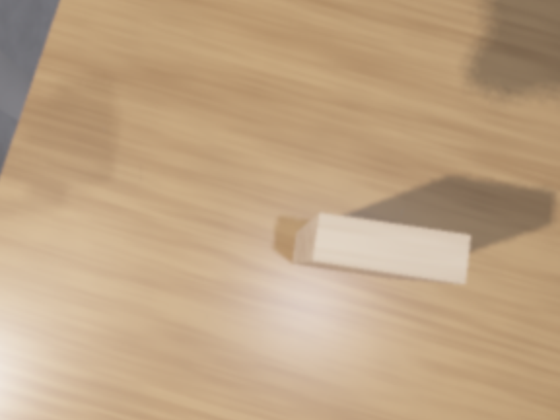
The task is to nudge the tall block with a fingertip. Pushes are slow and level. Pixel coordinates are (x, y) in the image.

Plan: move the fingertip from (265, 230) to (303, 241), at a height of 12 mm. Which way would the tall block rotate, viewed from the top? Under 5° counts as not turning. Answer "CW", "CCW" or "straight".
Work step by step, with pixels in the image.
In the image, it goes mostly right.
The center of mass is at (362, 252). Projected to the push's height, it's at (347, 255).
The push's line passes through the center of mass.
Pushing right, through the center of mass, slides it with almost no turn.
Answer: straight
